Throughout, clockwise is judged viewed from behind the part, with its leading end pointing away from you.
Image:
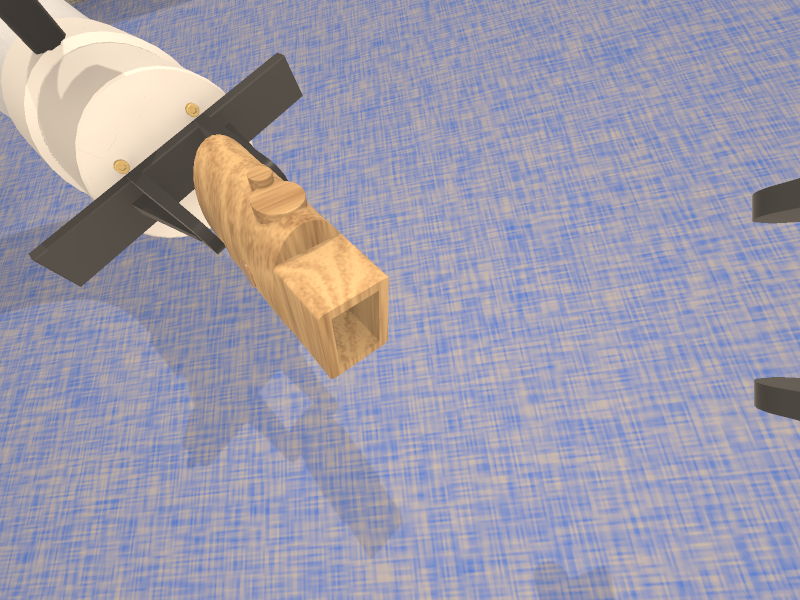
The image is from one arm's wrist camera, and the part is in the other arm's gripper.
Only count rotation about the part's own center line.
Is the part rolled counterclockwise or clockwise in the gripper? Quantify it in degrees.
Counterclockwise, 17°

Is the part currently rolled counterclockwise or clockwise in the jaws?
Counterclockwise
